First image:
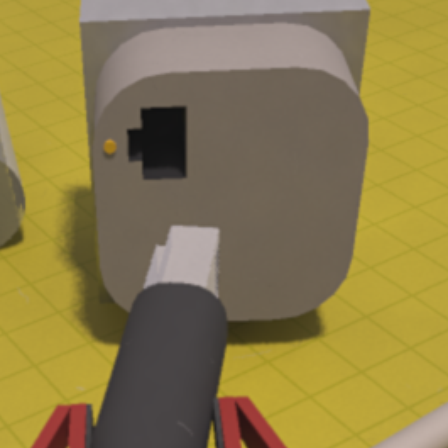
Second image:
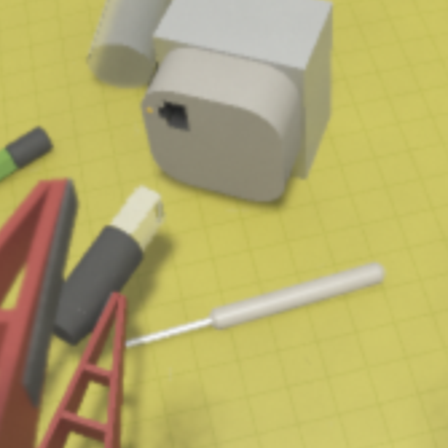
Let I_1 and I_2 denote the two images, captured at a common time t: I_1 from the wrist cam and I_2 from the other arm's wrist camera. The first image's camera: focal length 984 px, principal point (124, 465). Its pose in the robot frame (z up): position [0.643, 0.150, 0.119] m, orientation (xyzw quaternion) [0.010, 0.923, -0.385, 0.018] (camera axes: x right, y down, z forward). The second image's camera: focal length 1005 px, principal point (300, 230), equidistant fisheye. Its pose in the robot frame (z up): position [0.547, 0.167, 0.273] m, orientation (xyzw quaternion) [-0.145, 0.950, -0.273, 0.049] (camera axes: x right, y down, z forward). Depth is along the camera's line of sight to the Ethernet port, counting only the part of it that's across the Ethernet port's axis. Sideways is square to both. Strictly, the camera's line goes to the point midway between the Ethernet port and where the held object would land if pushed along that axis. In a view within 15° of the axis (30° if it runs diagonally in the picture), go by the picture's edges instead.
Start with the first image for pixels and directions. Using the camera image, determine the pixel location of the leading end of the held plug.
(195, 262)

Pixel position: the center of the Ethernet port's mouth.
(164, 144)

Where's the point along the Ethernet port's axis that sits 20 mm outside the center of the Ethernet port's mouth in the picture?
(168, 209)

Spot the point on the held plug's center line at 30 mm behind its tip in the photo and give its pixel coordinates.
(161, 402)

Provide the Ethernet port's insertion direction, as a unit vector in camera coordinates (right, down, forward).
[0.00, -0.70, 0.71]

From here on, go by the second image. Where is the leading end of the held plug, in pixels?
(154, 201)

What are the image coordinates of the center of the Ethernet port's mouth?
(176, 116)

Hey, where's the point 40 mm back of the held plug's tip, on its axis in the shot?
(73, 312)

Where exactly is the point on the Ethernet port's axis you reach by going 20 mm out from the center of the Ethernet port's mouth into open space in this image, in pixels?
(150, 169)

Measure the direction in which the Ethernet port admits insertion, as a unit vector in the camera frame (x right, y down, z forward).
[0.30, -0.81, 0.51]

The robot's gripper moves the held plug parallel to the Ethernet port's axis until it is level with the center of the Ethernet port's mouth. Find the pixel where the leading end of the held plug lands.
(189, 127)

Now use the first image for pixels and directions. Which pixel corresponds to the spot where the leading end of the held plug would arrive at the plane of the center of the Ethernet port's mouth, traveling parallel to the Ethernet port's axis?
(186, 167)

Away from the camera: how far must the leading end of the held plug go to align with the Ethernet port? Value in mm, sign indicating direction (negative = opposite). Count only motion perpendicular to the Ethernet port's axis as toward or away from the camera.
-4.3

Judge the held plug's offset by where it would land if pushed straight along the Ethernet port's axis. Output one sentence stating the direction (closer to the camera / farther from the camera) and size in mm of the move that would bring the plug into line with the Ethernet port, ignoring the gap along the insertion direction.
Move it 4.3 mm closer to the camera.

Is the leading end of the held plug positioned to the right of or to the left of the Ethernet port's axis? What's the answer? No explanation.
right

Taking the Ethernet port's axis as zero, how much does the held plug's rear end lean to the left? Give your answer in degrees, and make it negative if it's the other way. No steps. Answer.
11

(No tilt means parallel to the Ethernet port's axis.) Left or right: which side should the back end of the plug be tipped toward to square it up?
Right

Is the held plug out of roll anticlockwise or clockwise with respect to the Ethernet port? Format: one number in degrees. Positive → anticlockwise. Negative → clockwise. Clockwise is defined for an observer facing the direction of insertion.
1

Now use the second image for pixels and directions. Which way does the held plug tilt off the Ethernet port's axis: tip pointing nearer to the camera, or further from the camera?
nearer

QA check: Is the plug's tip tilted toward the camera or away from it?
The tip is tilted 5° toward the camera.
